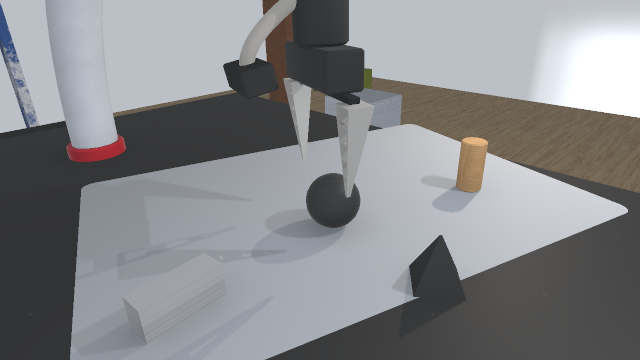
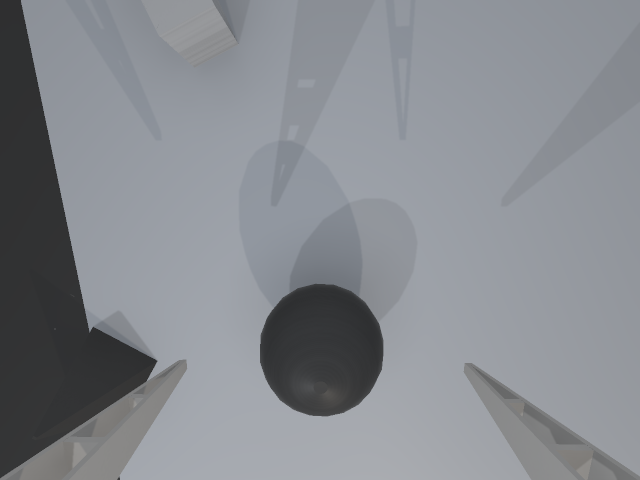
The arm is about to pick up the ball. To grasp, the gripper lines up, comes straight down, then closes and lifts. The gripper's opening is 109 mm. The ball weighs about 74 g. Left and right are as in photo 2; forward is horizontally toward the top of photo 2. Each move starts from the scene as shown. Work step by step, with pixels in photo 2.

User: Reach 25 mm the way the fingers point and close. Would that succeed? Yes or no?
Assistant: Open fingertips: (211, 332) and (438, 334)
Their height above the table: 37 mm
Way in: clear.
The fingers overlap it by 23 mm from their tips.
Width at the pads: 57 mm
Once gripped, the pads press on it about 20° from head-on.
Weight: about 74 g
Center of mass: (321, 345), 10 mm horizontally from the middle of where it's gripped
The pads can hold that.
Answer: Yes

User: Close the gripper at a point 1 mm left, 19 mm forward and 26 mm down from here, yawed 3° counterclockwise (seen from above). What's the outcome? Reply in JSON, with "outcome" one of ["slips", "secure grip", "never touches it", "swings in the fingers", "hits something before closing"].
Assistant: Open fingertips: (207, 300) and (438, 289)
Their height above the table: 36 mm
Way in: clear.
The fingers overlap it by 9 mm from their tips.
They meet a corner or a slope.
That's too steep for friction to hold.
Answer: {"outcome": "slips"}

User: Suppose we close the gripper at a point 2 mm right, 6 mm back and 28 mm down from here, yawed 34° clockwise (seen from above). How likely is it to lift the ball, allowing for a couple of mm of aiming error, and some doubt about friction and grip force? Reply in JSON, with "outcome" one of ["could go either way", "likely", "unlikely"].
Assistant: Open fingertips: (233, 281) and (415, 396)
Their height above the table: 34 mm
Way in: clear.
The fingers overlap it by 28 mm from their tips.
Width at the pads: 60 mm
Once gripped, the pads press on it about 15° from head-on.
Weight: about 74 g
Center of mass: (321, 345), 5 mm horizontally from the middle of where it's gripped
The pads can hold that.
Answer: {"outcome": "likely"}

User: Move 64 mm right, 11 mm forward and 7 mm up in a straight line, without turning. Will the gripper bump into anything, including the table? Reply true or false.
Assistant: Path of the gripper's tip: (324, 365) to (501, 351)
Height above the table: 62 mm to 69 mm
Nothing is in the way.
Answer: false

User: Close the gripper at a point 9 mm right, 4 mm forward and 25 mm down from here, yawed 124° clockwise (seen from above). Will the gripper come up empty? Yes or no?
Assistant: Open fingertips: (282, 407) and (414, 233)
Their height above the table: 37 mm
Way in: clear.
The fingers overlap it by 25 mm from their tips.
Width at the pads: 59 mm
Once gripped, the pads press on it about 10° from head-on.
Weight: about 74 g
Center of mass: (321, 345), 1 mm horizontally from the middle of where it's gripped
The pads can hold that.
Answer: No

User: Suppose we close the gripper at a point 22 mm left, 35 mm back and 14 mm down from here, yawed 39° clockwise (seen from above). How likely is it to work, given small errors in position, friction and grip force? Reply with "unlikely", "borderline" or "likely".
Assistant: Open fingertips: (180, 346) and (365, 478)
Their height above the table: 49 mm
Way in: clear.
Between the pads: nothing. They close 5 mm to the side of it.
Answer: unlikely
